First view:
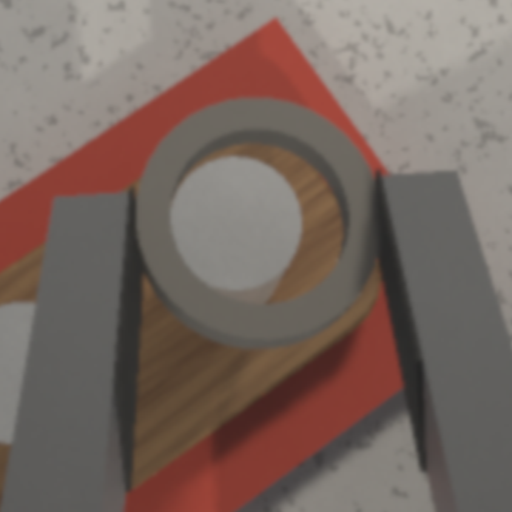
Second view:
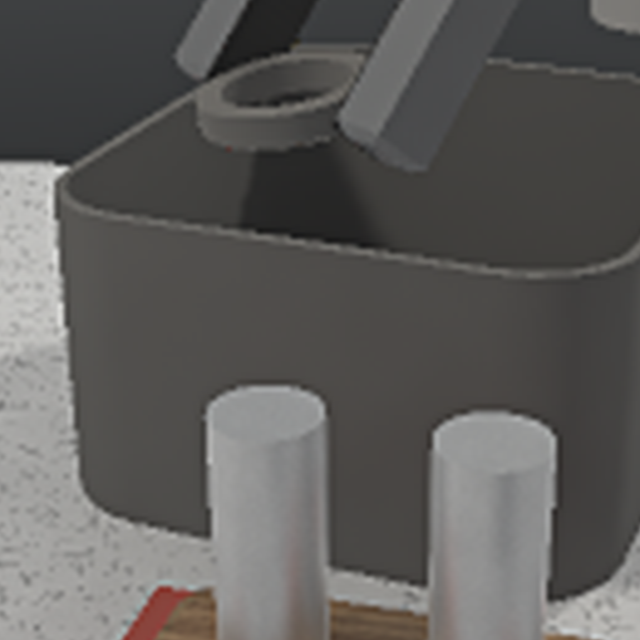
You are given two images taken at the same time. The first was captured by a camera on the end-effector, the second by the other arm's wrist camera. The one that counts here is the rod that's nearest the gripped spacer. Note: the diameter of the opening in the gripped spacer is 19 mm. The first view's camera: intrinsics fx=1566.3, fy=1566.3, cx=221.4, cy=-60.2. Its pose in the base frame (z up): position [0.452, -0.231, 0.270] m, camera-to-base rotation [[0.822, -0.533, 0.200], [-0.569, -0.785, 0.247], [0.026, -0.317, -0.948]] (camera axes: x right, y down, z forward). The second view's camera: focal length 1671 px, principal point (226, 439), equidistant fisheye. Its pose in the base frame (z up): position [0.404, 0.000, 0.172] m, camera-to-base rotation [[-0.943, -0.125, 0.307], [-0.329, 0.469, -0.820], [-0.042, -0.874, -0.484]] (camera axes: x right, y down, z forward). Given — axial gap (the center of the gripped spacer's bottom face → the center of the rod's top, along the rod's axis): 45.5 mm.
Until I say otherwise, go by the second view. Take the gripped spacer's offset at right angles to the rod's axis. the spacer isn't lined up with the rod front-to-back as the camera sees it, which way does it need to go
forward, toward the camera
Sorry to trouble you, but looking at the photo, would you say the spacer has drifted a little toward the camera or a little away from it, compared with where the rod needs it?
away
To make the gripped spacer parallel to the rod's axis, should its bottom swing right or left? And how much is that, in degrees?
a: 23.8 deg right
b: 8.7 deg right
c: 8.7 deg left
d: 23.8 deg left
c
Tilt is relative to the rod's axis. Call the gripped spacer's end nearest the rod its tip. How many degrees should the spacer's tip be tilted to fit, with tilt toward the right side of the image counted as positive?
-8.7°
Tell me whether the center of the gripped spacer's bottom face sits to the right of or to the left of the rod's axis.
right
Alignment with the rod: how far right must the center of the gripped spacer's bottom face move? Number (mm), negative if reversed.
-5.3
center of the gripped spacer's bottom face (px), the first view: (255, 227)
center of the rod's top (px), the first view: (235, 222)
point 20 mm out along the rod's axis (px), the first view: (240, 199)
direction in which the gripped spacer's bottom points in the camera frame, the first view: [-0.09, 0.45, 0.89]
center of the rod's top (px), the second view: (265, 412)
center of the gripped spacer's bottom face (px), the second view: (292, 114)
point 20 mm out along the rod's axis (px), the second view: (261, 291)
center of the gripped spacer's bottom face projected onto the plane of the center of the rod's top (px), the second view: (300, 397)
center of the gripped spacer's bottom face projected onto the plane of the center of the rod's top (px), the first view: (240, 275)
